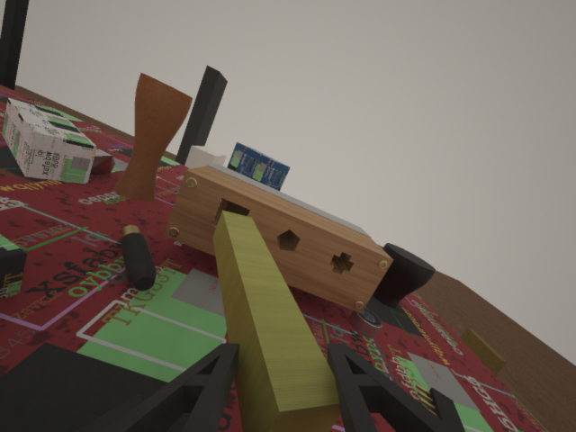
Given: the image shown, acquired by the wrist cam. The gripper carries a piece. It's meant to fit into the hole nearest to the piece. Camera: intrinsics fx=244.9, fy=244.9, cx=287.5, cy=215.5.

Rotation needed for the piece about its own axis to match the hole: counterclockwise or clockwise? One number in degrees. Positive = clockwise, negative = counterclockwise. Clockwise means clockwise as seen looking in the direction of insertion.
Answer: 3
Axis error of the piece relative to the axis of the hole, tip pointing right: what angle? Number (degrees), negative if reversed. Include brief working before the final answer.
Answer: Tip at (232, 227)
50 mm back along its center line: (251, 285)
If it were straight, that would be at (206, 270)
The difference has a component of 42.1 px right
At about 2.76 px/mm, that's 42.1 / 2.76 = 15.3 mm
Its rear end leans asin(15.3 / 50) = 18° that way, so its tip points left
Final answer: -18
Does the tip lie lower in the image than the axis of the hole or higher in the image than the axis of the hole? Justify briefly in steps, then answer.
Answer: Tip at (232, 227), hole at (230, 217)
Gap along the axis ≈ 13.9 mm
Pushed straight in, it lands at (236, 220)
Its miss has a component of 3.3 px down in the image
Scale that way ≈ 1.6 px/mm
Offset = 3.3 / 1.6 = 2.1 mm
Final answer: Lower
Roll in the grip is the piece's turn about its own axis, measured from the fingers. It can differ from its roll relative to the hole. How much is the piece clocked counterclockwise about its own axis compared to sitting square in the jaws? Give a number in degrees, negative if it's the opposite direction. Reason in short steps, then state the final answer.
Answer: Across its tip, its midline runs from (217, 224) to (246, 230)
Square in the fingers, that would run from (216, 229) to (247, 225)
So it's rolled about 24° clockwise
Final answer: -24
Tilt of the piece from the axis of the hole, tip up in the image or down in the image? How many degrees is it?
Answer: Up, 9°
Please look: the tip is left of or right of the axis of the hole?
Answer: Right
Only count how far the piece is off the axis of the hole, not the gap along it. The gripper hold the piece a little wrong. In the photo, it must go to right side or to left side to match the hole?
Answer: Left side
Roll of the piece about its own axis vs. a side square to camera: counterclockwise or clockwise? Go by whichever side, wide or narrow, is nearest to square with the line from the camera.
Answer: Clockwise
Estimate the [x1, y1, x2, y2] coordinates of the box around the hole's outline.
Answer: [211, 198, 249, 235]
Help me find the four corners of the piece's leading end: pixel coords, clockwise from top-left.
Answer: (222, 210), (251, 217), (241, 243), (212, 237)
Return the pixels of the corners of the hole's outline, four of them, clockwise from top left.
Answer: (222, 198), (249, 210), (239, 235), (211, 224)
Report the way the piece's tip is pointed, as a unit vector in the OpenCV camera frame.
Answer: [-0.34, -0.40, 0.85]
